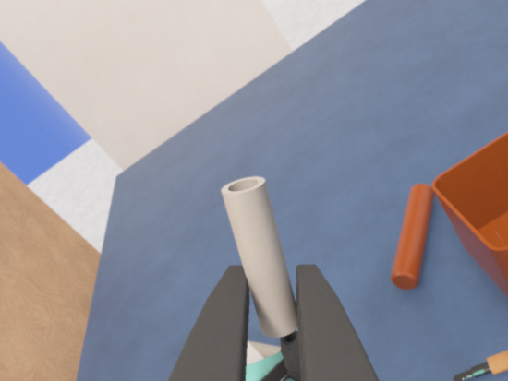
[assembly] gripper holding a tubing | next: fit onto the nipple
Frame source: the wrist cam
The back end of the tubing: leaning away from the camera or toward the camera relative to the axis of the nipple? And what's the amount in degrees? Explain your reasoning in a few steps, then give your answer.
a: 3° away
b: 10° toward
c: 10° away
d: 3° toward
If it were straight, the tubing would be seen about 47° from end-on
It's seen about 57° from end-on
Its back end leans 57 - 47 = 10° away from the camera, so its leading end points toward the camera
Final answer: c

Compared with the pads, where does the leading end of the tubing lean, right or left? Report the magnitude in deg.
right, 13°
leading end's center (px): (281,325)
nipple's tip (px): (290,337)
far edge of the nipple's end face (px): (288,330)
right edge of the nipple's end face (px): (299,334)
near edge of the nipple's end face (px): (292,344)
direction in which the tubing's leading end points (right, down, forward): [0.22, 0.90, 0.38]
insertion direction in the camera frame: [0.19, 0.83, 0.53]
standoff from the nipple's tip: 7.6 mm
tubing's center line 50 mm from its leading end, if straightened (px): (246,203)
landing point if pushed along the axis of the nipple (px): (285,341)
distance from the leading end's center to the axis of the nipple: 2.3 mm
